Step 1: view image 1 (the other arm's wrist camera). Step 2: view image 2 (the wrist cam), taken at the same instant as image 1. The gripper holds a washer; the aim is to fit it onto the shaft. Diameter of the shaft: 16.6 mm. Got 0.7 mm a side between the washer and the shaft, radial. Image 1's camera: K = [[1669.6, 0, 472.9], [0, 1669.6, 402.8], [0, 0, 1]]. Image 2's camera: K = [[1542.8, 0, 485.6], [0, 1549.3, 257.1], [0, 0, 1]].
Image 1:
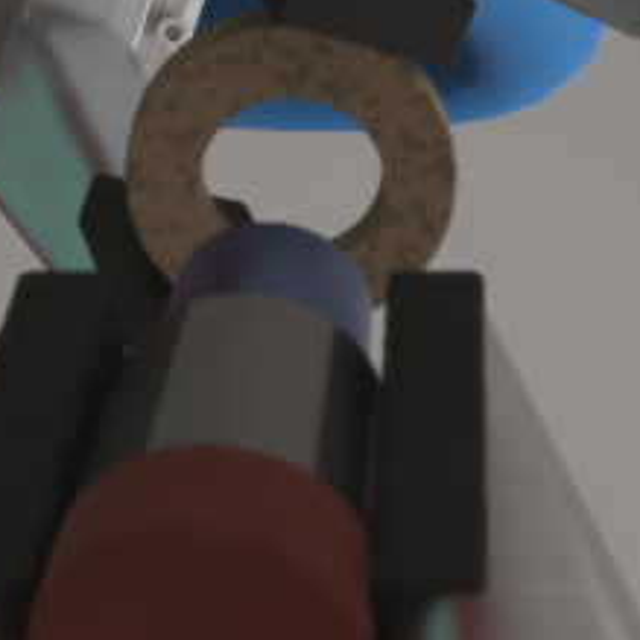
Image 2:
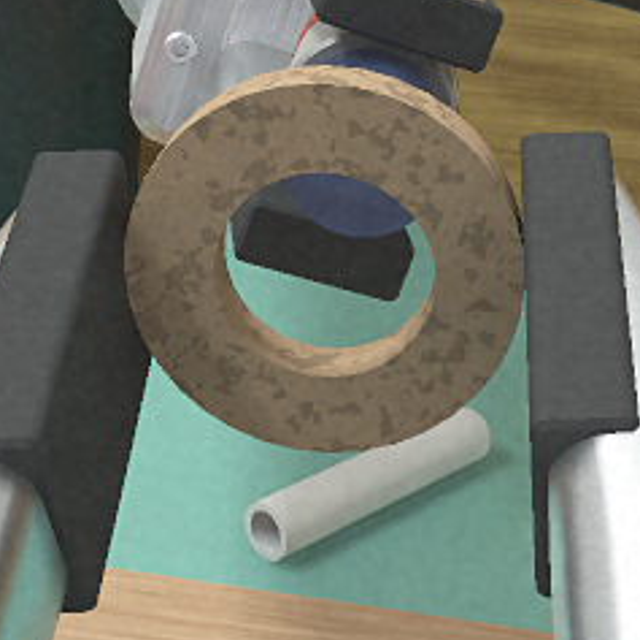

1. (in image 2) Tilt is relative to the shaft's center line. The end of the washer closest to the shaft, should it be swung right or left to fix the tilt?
It should be swung left.

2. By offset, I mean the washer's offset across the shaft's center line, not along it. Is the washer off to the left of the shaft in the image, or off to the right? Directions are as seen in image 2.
It's off to the left.

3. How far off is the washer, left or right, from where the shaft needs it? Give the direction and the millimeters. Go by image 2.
1.5 mm left

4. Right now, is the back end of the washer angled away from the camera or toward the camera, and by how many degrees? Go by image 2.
Away from the camera, 5 degrees

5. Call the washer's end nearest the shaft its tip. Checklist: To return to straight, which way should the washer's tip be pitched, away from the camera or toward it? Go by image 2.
The tip should be pitched 5° away from the camera.

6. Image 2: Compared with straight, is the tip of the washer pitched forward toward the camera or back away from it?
The tip is pitched forward toward the camera.

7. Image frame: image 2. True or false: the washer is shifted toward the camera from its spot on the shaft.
False

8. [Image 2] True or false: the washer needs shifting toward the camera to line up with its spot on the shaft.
True

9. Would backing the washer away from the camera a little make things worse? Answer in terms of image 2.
Yes
